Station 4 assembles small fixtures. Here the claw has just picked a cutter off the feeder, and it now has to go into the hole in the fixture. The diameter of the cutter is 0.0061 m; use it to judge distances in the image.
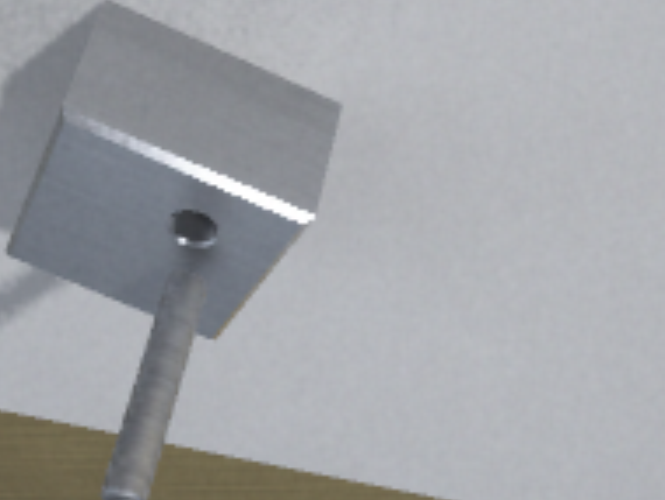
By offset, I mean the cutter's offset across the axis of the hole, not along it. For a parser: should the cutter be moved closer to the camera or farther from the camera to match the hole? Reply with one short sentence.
It should be moved closer to the camera.
